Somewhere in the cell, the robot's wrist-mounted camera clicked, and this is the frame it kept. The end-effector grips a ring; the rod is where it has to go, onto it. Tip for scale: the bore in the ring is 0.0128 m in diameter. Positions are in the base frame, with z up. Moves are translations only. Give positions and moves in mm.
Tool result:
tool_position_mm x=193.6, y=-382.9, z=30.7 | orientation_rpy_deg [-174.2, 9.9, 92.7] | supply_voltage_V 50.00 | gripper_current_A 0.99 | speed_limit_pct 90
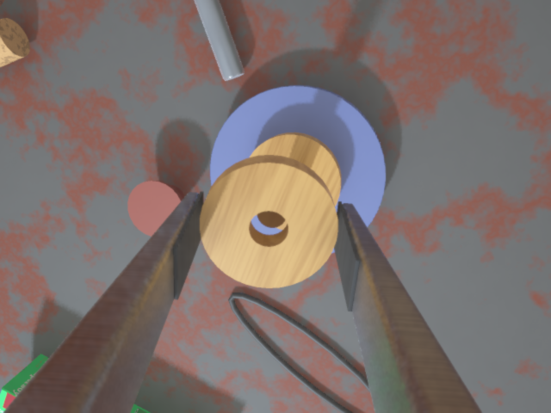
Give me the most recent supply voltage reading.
50.00 V
